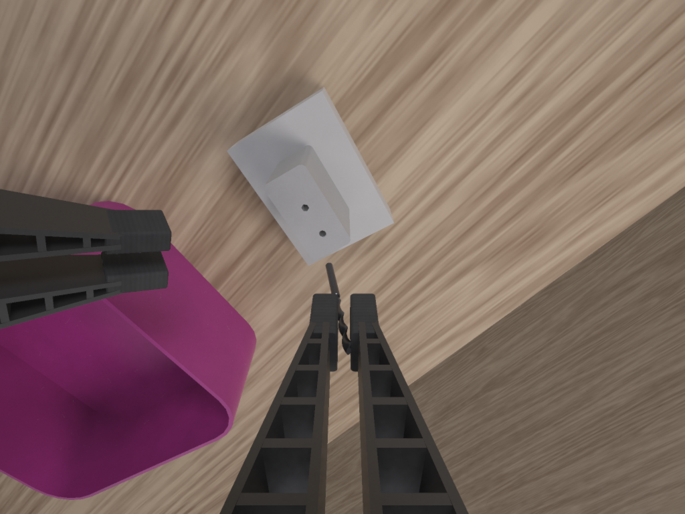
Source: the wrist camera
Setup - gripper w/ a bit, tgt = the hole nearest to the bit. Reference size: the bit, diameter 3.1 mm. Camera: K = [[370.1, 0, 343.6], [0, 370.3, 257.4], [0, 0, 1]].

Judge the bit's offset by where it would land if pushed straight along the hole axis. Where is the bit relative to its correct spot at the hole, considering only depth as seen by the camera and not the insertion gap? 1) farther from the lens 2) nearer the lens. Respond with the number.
1
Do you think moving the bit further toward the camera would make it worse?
No
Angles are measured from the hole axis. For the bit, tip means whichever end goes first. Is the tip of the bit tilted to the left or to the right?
The tip is tilted to the left.
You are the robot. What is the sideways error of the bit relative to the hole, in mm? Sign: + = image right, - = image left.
+4.3 mm
